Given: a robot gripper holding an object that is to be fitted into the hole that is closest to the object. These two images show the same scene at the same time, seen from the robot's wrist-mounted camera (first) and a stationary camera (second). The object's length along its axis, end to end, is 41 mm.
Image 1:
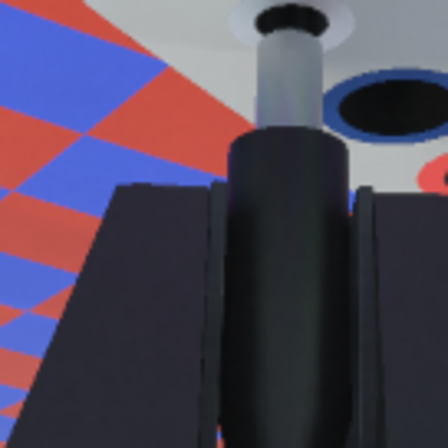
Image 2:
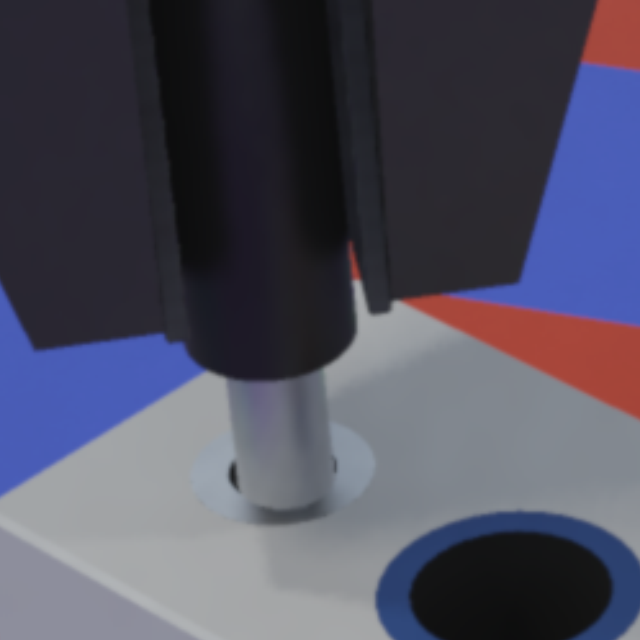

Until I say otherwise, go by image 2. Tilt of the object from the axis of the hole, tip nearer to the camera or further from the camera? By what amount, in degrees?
0°
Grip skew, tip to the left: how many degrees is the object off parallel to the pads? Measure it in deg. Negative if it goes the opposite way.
0
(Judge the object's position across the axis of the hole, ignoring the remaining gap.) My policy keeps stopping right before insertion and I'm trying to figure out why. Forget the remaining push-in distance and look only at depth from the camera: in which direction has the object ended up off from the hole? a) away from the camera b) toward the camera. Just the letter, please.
b
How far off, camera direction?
2 mm too close to the camera.
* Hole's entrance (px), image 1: (291, 23)
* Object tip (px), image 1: (290, 38)
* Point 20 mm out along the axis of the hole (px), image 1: (288, 240)
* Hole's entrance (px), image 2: (282, 470)
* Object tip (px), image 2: (288, 491)
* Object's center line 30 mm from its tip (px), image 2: (237, 35)
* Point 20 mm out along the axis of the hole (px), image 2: (249, 175)
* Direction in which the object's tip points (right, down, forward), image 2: [0.03, 0.79, 0.62]
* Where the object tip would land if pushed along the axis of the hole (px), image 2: (288, 493)
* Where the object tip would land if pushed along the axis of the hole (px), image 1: (290, 37)
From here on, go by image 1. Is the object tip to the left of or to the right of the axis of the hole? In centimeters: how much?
0.0 cm
